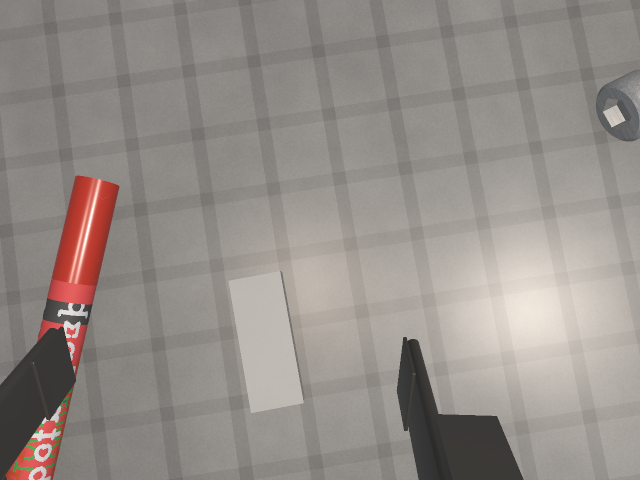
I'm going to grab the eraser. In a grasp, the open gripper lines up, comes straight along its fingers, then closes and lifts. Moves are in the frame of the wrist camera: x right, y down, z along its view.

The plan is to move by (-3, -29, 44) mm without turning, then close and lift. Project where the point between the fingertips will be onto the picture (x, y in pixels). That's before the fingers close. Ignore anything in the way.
(246, 253)

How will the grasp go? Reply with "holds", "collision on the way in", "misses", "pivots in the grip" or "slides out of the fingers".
slides out of the fingers
